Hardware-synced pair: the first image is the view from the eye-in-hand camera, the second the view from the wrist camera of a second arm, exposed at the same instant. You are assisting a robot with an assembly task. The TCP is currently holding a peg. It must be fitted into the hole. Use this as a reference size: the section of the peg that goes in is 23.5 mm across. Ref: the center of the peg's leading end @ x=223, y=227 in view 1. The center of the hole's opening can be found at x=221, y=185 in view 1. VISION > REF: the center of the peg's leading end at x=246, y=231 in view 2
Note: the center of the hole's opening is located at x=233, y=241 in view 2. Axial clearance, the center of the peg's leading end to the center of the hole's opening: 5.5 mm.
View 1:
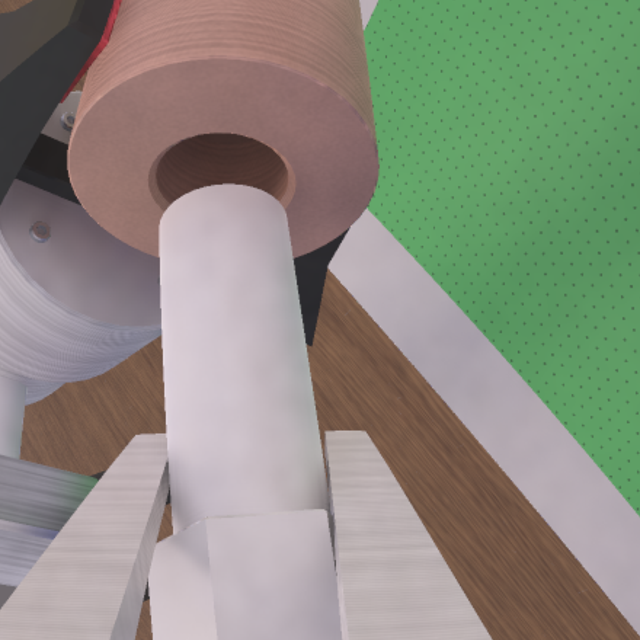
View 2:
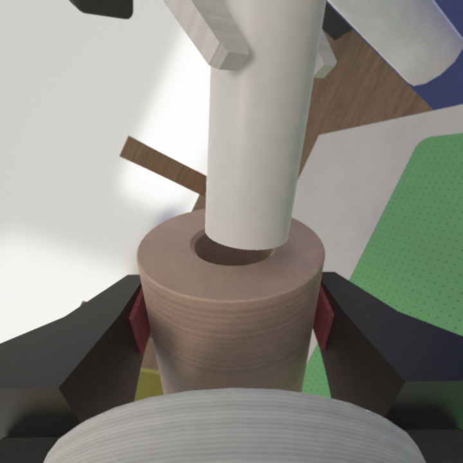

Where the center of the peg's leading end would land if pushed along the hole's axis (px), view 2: x=246, y=247
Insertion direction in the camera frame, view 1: [-0.03, -0.89, 0.45]
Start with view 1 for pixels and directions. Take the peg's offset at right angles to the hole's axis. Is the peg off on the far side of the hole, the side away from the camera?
Yes
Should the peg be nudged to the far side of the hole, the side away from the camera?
No
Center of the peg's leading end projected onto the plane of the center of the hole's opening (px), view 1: x=224, y=204
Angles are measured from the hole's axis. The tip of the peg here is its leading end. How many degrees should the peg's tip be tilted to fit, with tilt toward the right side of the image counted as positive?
6°
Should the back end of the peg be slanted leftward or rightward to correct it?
It should be slanted leftward.
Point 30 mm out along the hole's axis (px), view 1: x=214, y=327
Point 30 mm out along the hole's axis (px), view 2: x=232, y=138
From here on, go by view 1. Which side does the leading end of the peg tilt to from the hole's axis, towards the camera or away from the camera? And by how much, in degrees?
1° away
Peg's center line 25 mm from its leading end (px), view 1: x=234, y=345
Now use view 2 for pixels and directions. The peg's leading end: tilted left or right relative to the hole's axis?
Left
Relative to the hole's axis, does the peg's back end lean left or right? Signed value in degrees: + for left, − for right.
-4
